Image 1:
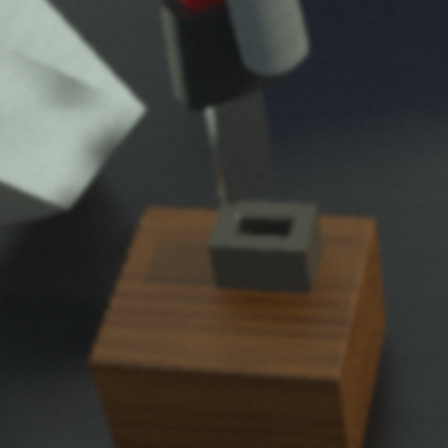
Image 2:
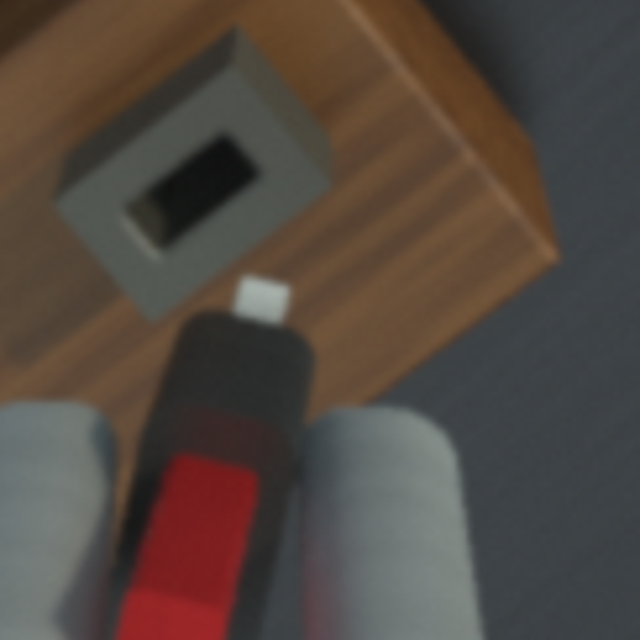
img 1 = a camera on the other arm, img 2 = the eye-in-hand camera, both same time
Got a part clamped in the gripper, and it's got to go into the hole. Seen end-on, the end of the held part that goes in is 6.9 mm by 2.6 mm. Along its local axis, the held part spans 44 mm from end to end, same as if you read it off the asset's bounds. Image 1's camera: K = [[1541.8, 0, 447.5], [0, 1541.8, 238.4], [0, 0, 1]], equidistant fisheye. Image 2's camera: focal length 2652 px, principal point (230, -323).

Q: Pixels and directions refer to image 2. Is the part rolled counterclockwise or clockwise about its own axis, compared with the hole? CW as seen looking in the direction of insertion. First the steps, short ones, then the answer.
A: Across its leading end, its midline runs from (231, 334) to (276, 345)
Matched to the hole, that would run from (239, 321) to (268, 358)
So it's rolled about 39° counterclockwise
Answer: Counterclockwise
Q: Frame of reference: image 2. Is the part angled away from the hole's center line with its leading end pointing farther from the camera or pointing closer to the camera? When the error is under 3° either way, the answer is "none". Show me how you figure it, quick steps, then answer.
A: Leading end at (253, 339)
30 mm back along its center line: (194, 562)
If it were straight, that would be at (236, 611)
The difference has a component of 42.4 px closer to the camera
At about 21.38 px/mm, that's 42.4 / 21.38 = 2.0 mm
Its rear end leans asin(2.0 / 30) = 4° that way, so its leading end points farther from the camera
Answer: Farther
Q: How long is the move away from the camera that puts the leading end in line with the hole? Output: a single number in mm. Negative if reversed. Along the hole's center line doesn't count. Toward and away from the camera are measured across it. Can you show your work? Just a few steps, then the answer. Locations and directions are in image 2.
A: Image 2: leading end at (253, 339), hole at (191, 195)
Image 1: leading end at (246, 193), hole at (262, 225)
Let g be the gap along the axis, d the offset away from image 2's camera, and s the offset to the right in image 2
s ≈ 4.4 mm
In image 2 it looks 7.2 mm out along the axis: 0.34 g + 0.94 d - 0.04 s = 7.2
In image 1 it looks 4.5 mm out along the axis: 0.74 g - 0.31 d - 0.6 s = 4.5
Solving: g = 11.2 mm, d = 3.8 mm
Answer: -3.8
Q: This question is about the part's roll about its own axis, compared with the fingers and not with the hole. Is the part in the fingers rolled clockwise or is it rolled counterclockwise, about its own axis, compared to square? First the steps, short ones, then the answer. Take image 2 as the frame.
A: Across its leading end, its midline runs from (231, 334) to (276, 345)
Square in the fingers, that would run from (230, 338) to (277, 341)
So it's rolled about 11° clockwise
Answer: Clockwise
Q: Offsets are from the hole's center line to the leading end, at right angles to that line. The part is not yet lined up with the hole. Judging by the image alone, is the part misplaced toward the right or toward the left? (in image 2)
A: Toward the right
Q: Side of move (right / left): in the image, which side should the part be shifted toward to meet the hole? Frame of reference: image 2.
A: Left
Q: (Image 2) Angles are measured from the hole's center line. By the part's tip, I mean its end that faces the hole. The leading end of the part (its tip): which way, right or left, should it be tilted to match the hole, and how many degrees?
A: Left, 4°
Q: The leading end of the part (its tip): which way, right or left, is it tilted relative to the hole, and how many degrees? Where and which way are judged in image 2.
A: Right, 4°
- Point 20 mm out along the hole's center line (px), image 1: (244, 113)
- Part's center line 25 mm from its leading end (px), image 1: (224, 28)
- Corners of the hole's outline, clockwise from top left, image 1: (238, 215), (292, 217), (287, 235), (233, 232)
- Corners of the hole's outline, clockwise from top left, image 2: (121, 212), (224, 133), (261, 178), (158, 257)
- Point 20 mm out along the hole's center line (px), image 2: (173, 329)
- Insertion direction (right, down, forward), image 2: [0.03, -0.15, 0.99]
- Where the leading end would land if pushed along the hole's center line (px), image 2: (258, 264)
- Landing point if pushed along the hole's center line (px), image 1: (257, 254)
